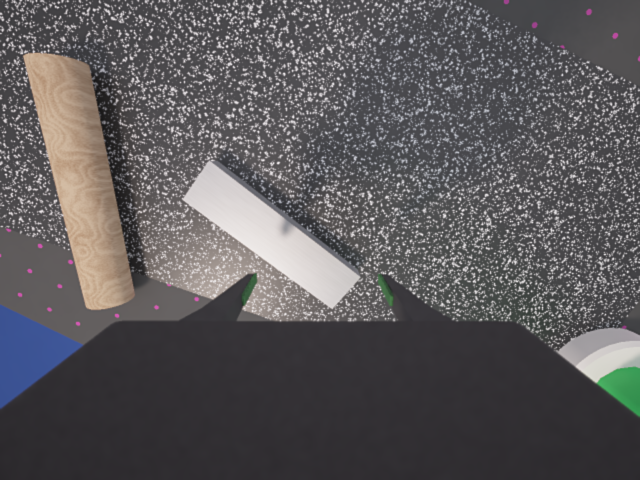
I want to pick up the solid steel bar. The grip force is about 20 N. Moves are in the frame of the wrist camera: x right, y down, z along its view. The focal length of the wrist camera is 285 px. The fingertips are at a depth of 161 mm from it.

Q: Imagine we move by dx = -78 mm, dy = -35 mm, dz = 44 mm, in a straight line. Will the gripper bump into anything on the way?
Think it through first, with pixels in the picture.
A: Path of the gripper's tip: [317, 277] to [209, 220]
Height above the table: 49 mm to -3 mm
After 62 mm, a finger hits the solid steel bar at [294, 241].
Answer: Yes
